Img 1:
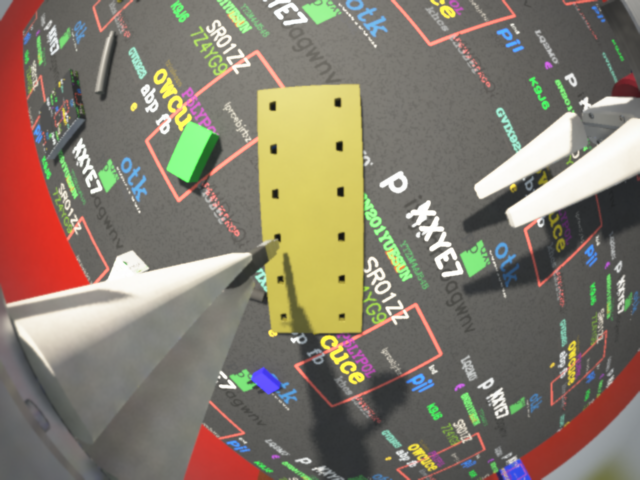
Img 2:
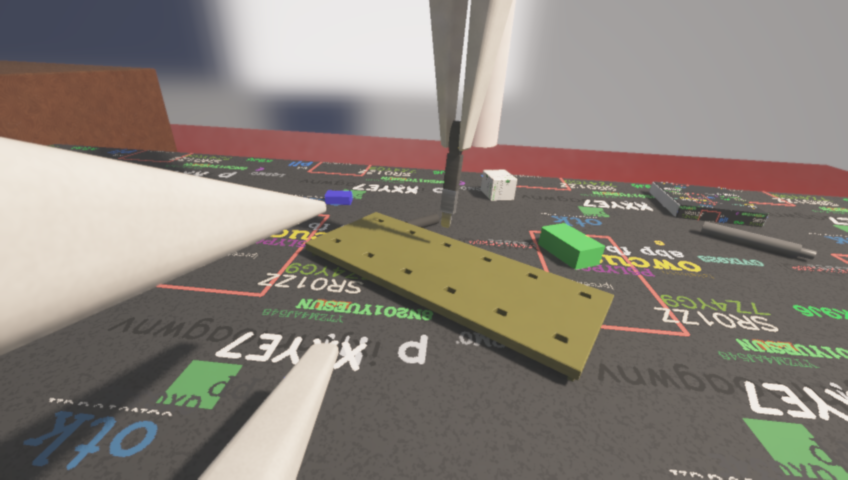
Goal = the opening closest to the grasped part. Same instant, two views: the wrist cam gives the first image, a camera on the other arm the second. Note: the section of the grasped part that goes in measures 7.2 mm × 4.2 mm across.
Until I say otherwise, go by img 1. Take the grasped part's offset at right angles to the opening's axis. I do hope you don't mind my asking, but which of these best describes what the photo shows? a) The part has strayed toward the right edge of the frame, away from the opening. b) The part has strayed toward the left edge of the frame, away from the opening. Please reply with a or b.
a
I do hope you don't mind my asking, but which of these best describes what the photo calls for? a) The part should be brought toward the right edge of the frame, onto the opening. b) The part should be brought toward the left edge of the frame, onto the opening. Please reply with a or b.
b
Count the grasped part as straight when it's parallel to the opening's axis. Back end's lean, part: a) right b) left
b
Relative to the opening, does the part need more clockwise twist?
Yes.
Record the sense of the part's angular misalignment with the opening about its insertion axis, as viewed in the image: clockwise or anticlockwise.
anticlockwise
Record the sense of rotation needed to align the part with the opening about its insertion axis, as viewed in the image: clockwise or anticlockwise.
clockwise
